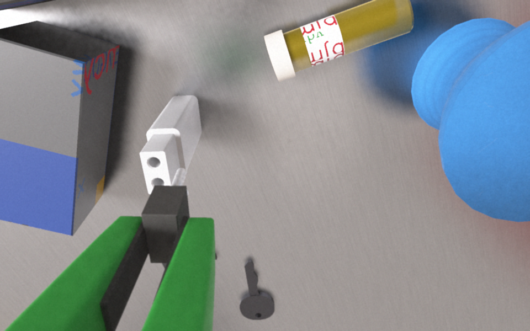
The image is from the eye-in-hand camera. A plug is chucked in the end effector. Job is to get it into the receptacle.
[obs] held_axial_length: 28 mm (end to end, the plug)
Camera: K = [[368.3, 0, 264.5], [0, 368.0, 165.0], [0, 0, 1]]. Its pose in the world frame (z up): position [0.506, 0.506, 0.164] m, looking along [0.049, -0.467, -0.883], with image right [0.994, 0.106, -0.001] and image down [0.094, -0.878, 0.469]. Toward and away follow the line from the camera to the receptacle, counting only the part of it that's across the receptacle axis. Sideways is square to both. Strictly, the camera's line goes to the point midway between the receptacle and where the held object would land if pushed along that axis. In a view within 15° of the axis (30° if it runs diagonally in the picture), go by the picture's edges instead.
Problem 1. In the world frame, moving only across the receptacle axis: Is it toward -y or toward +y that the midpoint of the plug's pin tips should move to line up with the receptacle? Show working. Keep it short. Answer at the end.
Move to the right ≈ -9.1 mm, along [0.93, -0.37, 0.00]
Move away from the viewer ≈ 4.4 mm, along [-0.37, -0.93, 0.00]
y: -9.1 × -0.37 + 4.4 × -0.93 = -0.7 mm
Answer: -y
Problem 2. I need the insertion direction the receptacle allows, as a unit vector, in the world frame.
[0.00, 0.00, -1.00]
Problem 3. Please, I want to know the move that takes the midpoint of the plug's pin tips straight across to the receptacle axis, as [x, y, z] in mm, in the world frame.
[-10.1, -0.8, 0.0]
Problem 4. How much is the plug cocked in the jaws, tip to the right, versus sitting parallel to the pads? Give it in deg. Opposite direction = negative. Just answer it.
0
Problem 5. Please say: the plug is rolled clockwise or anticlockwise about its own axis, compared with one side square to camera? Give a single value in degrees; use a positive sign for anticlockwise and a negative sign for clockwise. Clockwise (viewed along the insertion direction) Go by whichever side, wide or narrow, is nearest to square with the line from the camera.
21
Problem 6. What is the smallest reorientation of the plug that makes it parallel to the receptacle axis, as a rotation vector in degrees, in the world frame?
[-3, 0, 0]
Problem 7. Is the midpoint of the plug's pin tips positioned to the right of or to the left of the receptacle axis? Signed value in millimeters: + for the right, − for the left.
9.1
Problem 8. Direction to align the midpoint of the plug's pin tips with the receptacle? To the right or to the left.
Left
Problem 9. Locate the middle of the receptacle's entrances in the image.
(156,173)
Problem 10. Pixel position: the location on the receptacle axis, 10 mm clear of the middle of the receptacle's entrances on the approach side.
(148,188)
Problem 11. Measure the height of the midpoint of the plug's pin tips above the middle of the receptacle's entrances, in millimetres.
5.4 mm
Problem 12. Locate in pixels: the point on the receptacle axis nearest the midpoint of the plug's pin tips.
(151,181)
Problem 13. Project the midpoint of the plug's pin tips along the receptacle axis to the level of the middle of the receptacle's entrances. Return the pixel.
(186,174)
